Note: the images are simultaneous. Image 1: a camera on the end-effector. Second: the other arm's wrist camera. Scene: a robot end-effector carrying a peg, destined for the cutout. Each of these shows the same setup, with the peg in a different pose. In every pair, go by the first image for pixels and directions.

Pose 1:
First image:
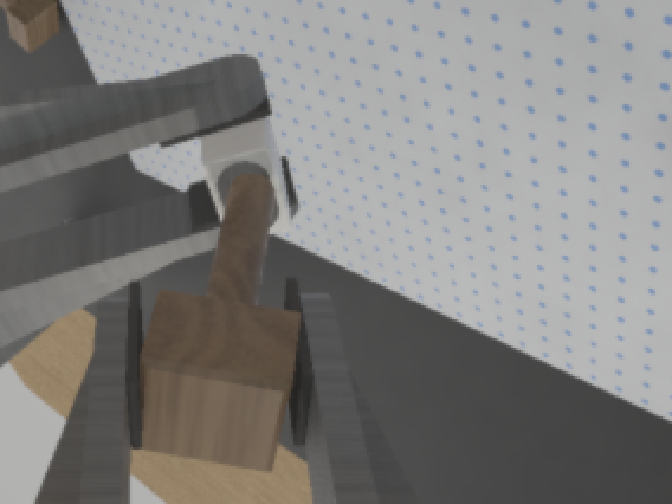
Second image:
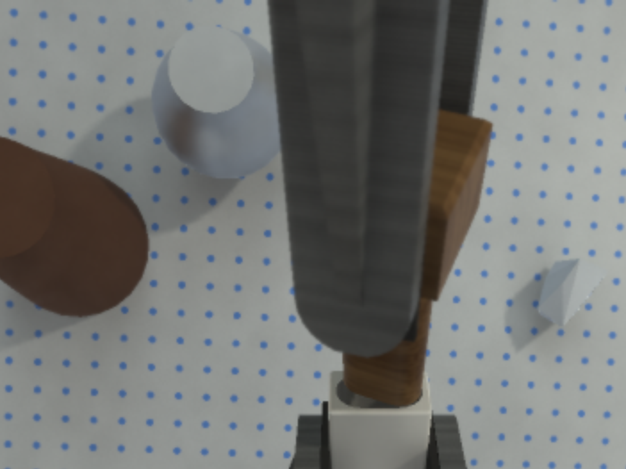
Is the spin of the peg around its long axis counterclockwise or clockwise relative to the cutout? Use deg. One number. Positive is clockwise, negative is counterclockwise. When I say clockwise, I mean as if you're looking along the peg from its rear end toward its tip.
21.5
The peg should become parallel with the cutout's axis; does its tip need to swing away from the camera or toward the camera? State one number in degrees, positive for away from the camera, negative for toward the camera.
1.2
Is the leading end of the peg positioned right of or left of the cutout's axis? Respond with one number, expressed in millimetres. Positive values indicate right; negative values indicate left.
0.1
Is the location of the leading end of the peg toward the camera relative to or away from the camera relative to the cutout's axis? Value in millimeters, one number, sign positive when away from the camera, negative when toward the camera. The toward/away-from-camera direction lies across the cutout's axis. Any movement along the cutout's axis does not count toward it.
0.5
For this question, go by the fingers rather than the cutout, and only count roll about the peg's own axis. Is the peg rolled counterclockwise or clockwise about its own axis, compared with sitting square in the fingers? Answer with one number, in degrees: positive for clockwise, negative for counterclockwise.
4.2
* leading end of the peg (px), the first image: (249, 206)
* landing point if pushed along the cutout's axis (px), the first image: (249, 200)
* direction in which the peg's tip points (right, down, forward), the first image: [0.17, -0.70, 0.70]
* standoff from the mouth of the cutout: 1.9 mm

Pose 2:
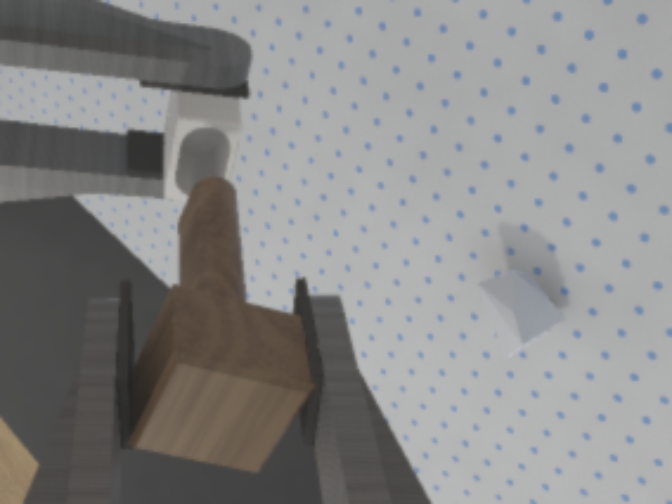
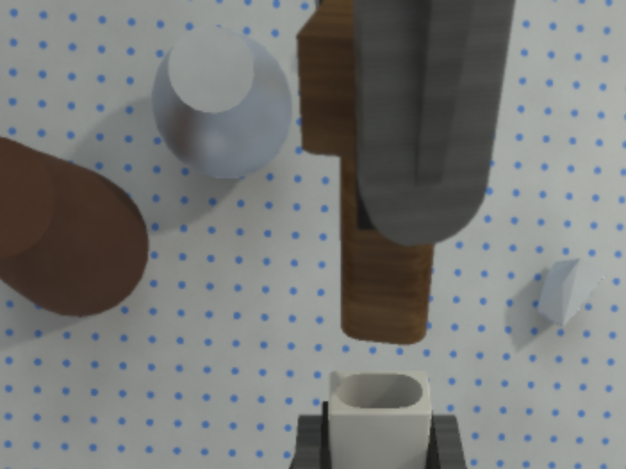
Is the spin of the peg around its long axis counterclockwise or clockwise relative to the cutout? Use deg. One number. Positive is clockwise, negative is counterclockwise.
10.5
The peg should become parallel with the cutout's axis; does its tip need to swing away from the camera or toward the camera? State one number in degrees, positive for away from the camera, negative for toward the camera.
0.0
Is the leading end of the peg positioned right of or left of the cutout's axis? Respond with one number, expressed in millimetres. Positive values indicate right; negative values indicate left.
0.3
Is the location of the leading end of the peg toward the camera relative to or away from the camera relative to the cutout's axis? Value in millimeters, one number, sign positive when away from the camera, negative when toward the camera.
0.4
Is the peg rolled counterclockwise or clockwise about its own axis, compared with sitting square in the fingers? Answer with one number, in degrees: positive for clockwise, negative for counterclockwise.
20.0
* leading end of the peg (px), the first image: (206, 209)
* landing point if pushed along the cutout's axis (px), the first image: (204, 165)
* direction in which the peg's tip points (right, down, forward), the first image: [-0.01, -0.68, 0.73]
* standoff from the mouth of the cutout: 13.7 mm

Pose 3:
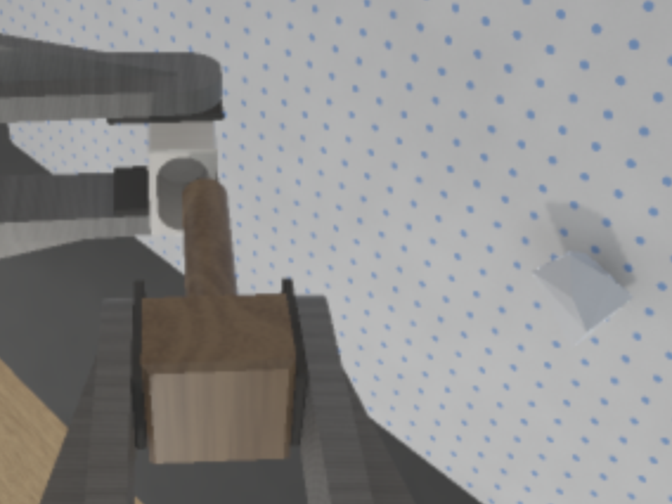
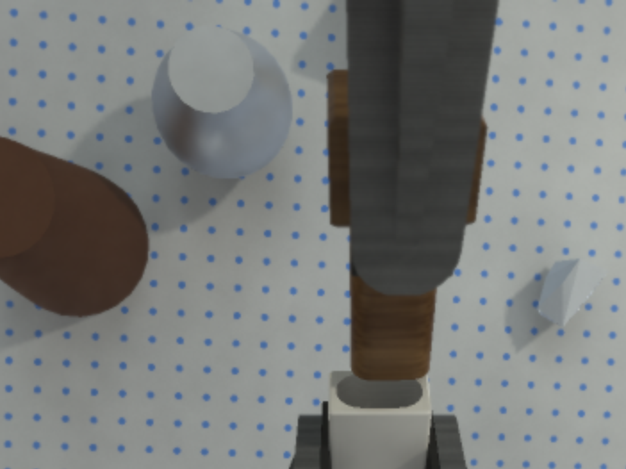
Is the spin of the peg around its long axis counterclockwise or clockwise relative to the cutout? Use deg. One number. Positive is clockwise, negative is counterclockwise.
-1.2
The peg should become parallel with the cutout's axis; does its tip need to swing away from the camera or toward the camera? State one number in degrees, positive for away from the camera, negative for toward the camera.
-0.5
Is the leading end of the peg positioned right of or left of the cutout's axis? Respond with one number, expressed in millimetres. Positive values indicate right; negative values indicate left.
3.7
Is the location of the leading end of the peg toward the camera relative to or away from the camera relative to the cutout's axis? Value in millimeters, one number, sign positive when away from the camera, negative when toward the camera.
2.2
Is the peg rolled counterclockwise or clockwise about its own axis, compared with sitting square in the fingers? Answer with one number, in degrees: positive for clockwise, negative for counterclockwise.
-1.3
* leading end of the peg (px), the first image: (205, 212)
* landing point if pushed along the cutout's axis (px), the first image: (204, 204)
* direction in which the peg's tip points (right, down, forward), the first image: [-0.02, -0.67, 0.75]
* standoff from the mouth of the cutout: 2.6 mm

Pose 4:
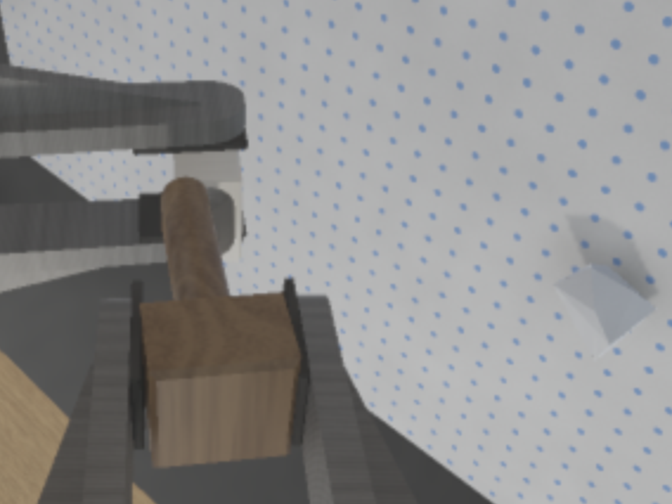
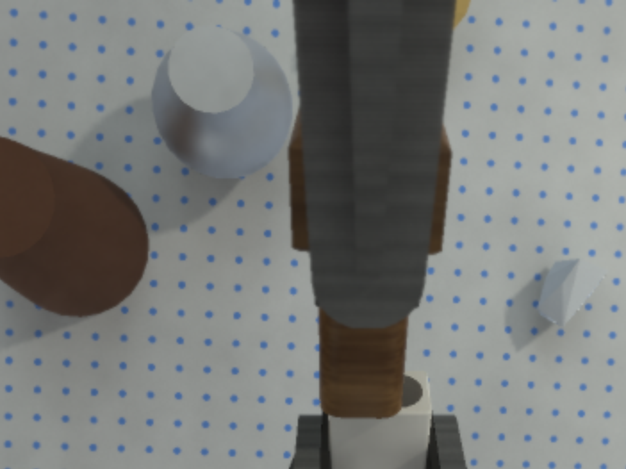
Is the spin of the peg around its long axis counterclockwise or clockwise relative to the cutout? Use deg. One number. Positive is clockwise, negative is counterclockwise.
1.2
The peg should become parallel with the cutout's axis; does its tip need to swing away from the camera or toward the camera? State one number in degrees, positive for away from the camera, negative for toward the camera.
1.0
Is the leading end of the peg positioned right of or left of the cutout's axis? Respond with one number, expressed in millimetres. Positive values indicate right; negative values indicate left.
-4.3
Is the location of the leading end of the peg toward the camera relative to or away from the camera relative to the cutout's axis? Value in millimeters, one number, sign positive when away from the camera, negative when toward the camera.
-3.6
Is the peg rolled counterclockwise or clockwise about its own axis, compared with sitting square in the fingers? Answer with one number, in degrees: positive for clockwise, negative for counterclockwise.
0.0
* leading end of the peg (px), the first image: (184, 210)
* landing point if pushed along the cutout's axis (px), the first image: (184, 209)
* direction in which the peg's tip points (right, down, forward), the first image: [-0.11, -0.68, 0.73]
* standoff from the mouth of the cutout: 0.6 mm
